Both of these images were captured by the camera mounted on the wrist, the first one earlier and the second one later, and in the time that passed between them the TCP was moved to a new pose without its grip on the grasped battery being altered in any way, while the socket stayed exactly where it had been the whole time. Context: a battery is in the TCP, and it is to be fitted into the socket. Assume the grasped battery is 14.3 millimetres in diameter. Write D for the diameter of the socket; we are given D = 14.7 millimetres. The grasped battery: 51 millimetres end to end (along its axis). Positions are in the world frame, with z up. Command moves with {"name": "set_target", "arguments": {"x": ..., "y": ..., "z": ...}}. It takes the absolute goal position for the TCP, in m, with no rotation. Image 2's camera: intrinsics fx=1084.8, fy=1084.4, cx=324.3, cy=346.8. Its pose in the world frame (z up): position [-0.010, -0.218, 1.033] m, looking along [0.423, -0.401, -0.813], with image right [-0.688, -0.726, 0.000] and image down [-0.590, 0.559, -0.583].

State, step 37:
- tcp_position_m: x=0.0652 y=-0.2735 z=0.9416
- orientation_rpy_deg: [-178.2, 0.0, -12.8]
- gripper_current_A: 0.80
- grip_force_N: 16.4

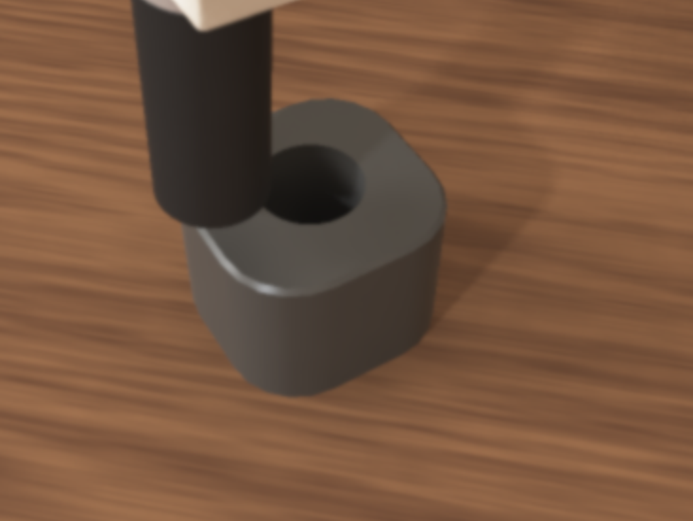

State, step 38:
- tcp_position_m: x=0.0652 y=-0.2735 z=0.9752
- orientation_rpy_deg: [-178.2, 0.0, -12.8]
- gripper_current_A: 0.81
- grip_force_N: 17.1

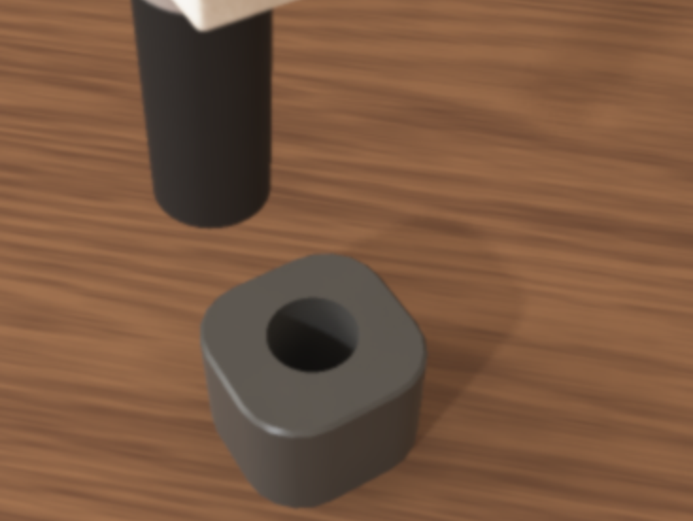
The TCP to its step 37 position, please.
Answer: {"name": "set_target", "arguments": {"x": 0.0652, "y": -0.2735, "z": 0.9416}}
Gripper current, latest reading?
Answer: 0.81 A
